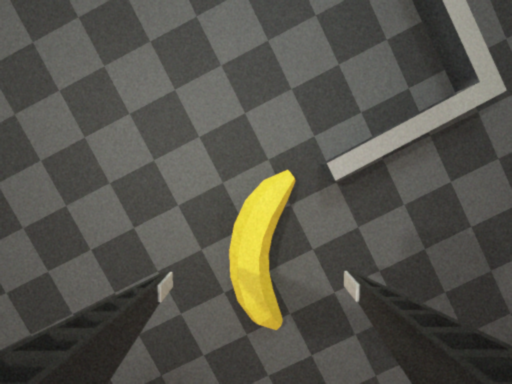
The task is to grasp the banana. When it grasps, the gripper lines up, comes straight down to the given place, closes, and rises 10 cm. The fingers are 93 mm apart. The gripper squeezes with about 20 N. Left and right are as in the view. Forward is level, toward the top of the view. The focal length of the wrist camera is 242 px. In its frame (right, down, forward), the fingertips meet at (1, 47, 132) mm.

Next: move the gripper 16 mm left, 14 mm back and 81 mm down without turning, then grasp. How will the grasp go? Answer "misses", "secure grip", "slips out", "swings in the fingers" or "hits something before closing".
secure grip
